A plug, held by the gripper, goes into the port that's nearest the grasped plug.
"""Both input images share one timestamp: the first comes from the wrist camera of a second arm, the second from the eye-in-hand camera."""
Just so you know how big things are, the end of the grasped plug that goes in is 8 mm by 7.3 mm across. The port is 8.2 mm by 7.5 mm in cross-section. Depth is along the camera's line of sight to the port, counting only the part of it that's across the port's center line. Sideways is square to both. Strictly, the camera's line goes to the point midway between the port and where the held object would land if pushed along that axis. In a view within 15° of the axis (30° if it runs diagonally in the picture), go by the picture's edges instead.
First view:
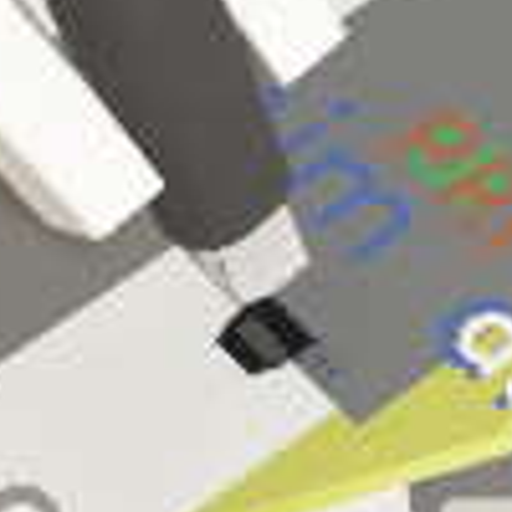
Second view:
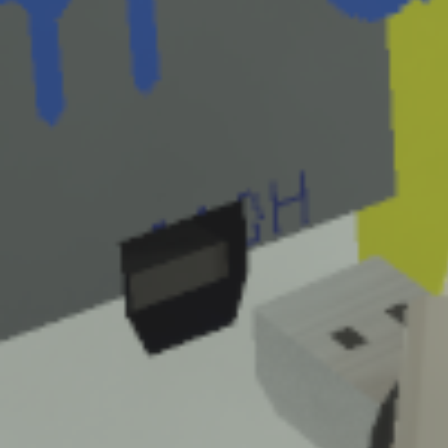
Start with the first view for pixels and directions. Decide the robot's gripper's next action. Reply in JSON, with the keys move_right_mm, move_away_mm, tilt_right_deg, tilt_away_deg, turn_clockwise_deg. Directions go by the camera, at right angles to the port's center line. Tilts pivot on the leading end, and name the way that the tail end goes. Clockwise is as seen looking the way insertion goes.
{"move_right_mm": -1.0, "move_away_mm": 0.0, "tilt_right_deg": 6, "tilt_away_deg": 2, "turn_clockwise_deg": 3}
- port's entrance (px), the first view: (262, 337)
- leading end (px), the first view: (254, 264)
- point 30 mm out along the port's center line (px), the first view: (213, 147)
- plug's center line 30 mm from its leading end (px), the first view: (169, 75)
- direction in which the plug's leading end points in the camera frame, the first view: [0.12, 0.50, 0.86]
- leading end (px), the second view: (315, 336)
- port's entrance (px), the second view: (187, 280)
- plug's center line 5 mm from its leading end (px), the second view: (370, 378)
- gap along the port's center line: 12 mm
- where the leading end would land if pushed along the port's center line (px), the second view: (192, 264)
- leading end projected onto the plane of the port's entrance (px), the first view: (271, 334)
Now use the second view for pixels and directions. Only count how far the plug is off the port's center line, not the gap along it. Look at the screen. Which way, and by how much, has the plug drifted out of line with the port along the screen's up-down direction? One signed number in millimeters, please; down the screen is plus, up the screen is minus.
-1 mm
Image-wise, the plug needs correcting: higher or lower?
Lower
